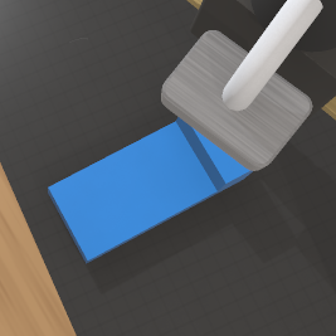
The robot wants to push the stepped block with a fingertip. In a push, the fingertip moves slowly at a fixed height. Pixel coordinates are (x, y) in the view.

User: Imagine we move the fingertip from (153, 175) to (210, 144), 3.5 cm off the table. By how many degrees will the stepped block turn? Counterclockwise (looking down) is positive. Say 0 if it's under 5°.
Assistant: 0
